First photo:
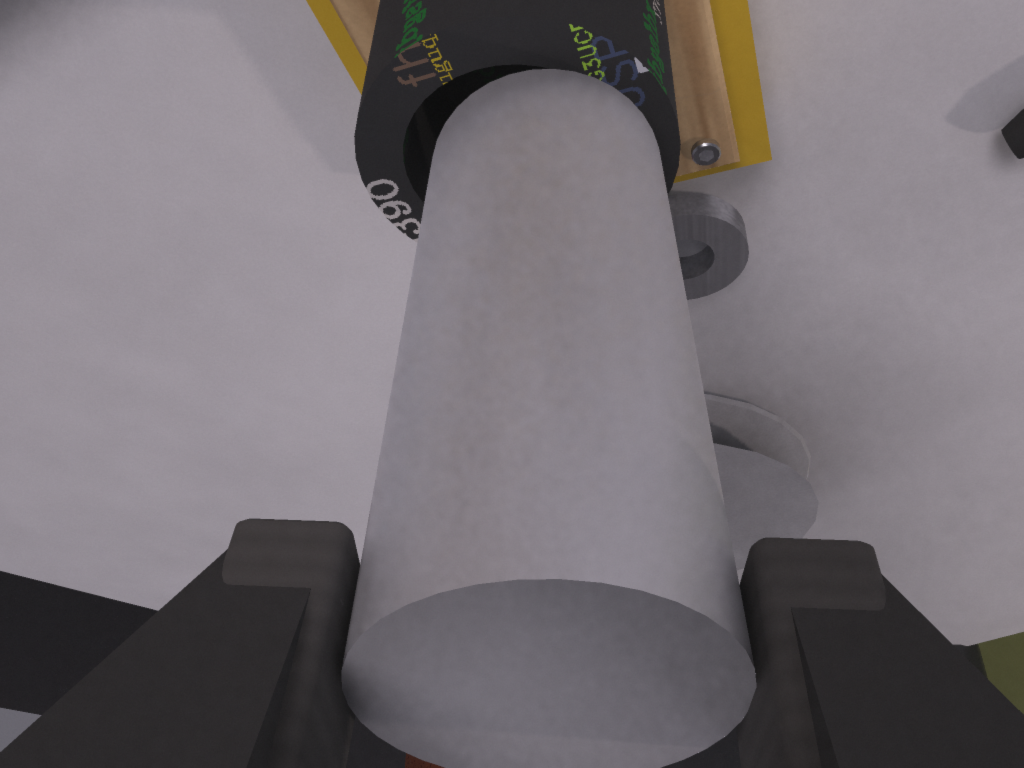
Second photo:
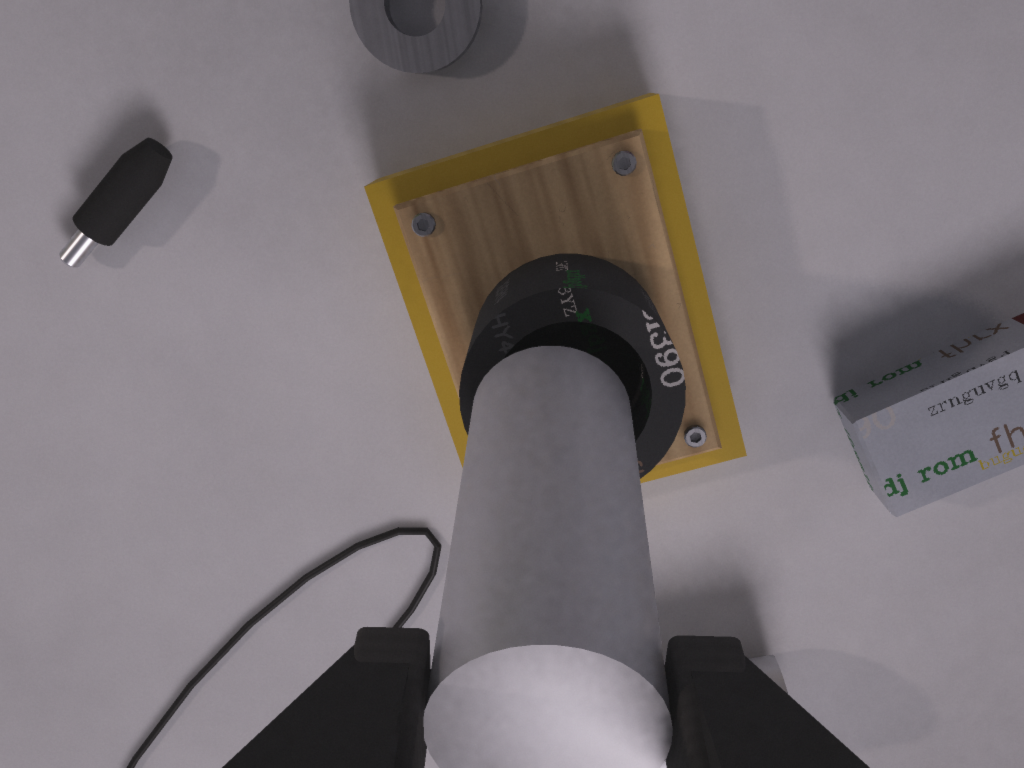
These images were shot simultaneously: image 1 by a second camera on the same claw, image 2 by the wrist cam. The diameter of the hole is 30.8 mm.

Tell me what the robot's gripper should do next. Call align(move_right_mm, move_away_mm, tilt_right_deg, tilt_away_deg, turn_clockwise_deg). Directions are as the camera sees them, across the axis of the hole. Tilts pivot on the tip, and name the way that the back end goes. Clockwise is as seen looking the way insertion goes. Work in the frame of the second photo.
align(4.1, -1.4, 1, -11, 0)
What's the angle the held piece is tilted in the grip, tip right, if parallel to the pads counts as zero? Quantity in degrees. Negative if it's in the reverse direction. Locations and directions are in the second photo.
2
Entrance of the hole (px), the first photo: (516, 162)
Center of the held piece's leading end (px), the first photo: (545, 179)
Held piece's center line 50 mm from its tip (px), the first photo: (546, 470)
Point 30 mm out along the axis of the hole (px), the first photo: (510, 337)
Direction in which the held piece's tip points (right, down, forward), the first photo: [0.03, -0.69, 0.72]
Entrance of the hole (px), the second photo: (571, 398)
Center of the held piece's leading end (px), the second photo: (551, 415)
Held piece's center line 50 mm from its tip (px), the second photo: (548, 605)
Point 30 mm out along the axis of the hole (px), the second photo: (577, 460)
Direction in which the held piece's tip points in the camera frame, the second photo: [0.05, -0.50, 0.86]
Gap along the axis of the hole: 5.2 mm
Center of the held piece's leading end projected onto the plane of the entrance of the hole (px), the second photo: (551, 406)
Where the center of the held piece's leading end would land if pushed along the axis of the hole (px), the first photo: (546, 152)
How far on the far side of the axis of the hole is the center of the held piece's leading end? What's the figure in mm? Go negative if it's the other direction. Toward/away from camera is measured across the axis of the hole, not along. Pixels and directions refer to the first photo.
-1.8
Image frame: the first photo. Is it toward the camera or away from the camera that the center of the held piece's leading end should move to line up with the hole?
Away
